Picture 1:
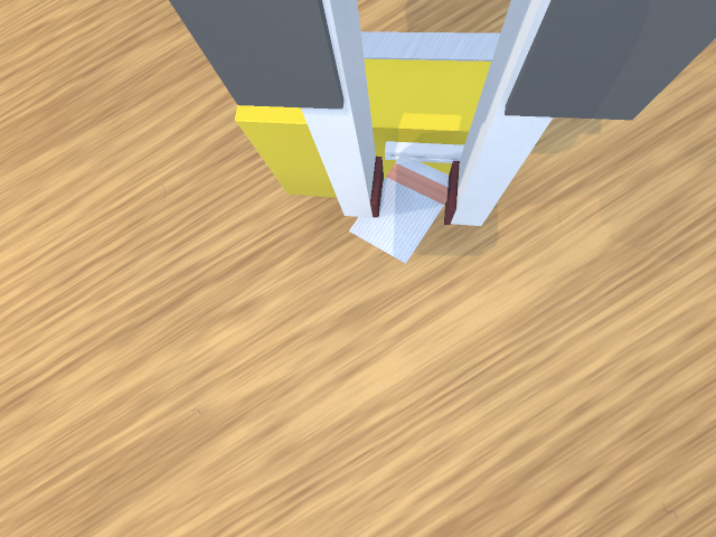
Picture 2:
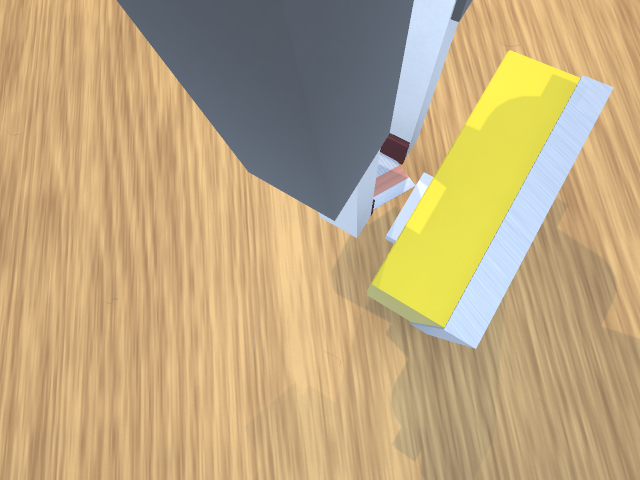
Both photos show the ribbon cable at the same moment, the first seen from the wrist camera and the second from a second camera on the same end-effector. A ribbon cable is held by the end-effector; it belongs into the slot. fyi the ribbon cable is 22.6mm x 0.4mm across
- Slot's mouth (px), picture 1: (424, 157)
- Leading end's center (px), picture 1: (429, 166)
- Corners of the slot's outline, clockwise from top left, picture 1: (390, 154), (459, 158), (459, 161), (390, 157)
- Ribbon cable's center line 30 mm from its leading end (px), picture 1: (381, 239)
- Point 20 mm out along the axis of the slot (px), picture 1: (419, 211)
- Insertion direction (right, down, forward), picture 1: [0.12, -0.97, 0.20]
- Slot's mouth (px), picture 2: (404, 205)
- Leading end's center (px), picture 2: (390, 200)
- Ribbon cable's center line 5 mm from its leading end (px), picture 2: (382, 189)
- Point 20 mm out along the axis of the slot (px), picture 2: (357, 180)
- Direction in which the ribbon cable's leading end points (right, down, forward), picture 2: [0.51, 0.82, -0.24]
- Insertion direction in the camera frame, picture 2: [0.84, 0.50, -0.20]
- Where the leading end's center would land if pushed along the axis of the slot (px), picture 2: (402, 207)
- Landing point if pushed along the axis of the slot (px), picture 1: (431, 152)
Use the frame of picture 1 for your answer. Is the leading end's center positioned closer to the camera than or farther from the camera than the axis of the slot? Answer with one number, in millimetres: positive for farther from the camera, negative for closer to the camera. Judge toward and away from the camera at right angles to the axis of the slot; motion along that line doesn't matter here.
-3.6
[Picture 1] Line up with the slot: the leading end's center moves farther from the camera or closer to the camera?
Farther
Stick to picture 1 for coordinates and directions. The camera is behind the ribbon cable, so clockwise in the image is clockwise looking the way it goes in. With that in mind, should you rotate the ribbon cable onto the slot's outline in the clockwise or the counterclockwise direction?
Rotate it in the clockwise direction.
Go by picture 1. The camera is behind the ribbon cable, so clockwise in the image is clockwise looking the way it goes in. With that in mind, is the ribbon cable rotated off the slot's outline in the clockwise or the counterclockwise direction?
It's rotated off in the counterclockwise direction.
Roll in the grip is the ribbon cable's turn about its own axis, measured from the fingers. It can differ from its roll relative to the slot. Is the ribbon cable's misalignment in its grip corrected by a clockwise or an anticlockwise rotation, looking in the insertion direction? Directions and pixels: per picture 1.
Clockwise
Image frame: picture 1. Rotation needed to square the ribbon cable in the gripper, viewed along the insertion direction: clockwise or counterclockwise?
Clockwise
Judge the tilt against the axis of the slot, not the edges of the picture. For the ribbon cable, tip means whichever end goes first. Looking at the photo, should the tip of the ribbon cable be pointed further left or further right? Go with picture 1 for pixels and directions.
It should be pointed further left.
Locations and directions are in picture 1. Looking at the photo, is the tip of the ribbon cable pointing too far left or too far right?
It's pointing too far right.
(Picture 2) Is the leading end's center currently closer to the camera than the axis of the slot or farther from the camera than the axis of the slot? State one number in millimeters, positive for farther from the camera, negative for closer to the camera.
-4.1
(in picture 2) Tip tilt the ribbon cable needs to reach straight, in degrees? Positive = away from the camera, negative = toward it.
+10.0°
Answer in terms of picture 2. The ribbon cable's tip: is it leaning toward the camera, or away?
toward
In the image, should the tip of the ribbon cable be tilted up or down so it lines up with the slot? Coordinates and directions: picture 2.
up
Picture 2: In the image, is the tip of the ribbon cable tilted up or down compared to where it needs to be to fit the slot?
down
